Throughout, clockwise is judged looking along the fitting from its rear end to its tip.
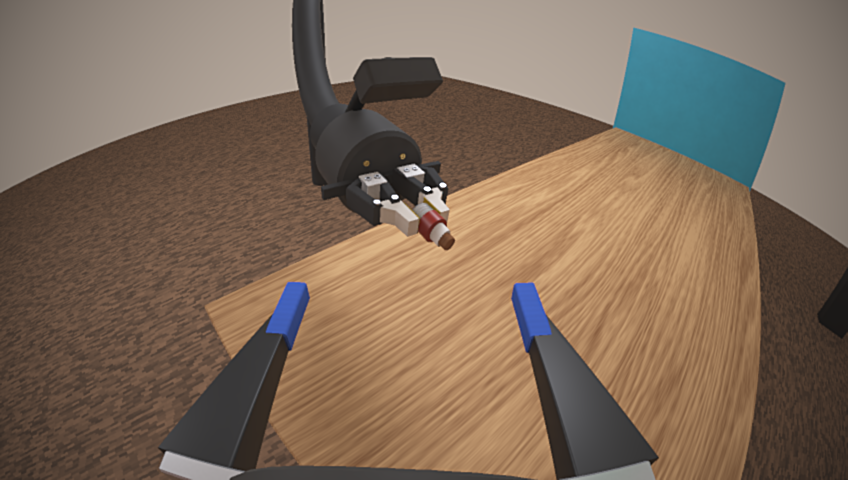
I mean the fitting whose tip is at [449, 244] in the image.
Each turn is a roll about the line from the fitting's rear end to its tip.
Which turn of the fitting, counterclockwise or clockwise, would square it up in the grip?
Clockwise
